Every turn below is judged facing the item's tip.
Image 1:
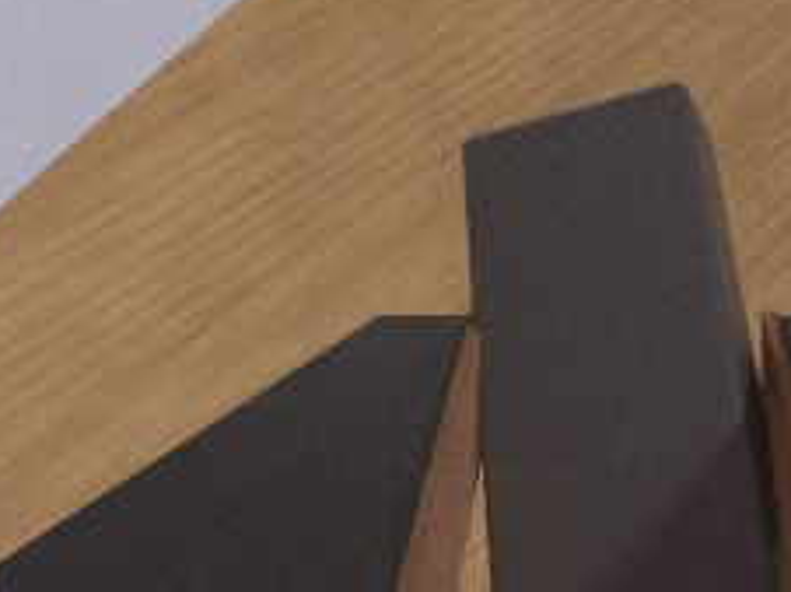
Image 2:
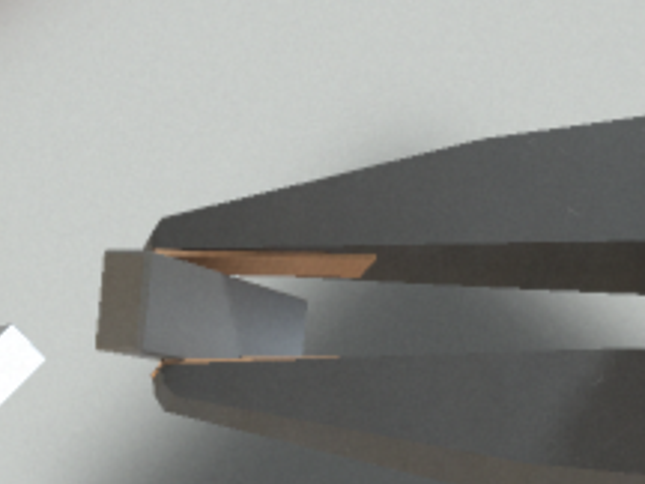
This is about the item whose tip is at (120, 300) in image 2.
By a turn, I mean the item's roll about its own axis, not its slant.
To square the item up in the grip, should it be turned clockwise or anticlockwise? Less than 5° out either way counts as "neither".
anticlockwise
